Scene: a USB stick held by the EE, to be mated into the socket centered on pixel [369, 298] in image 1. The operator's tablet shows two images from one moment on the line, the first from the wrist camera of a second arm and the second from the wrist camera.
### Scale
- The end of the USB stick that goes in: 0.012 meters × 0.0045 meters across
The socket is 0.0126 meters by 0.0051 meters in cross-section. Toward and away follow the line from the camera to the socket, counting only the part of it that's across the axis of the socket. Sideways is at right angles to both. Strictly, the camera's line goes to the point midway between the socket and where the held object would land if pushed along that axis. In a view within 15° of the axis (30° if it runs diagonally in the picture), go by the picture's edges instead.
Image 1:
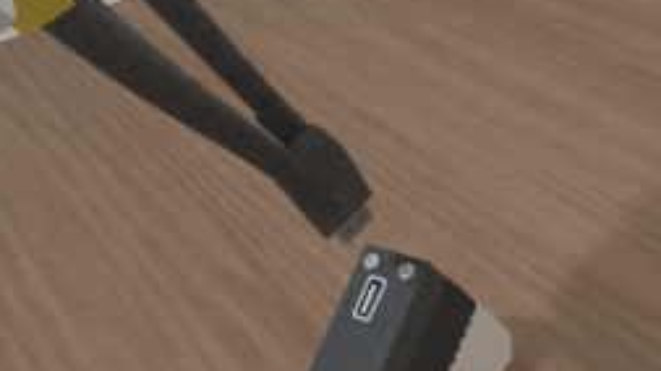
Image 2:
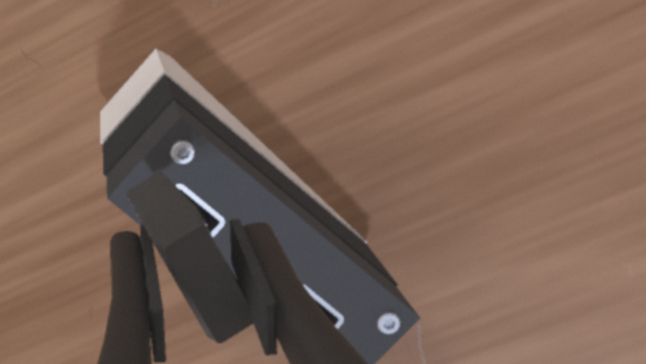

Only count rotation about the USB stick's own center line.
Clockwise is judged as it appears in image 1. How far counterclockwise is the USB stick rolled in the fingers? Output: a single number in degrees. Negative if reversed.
26

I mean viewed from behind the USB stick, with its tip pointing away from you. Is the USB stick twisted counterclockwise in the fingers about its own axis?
yes

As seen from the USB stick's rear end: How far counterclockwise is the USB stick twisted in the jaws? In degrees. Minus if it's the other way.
26
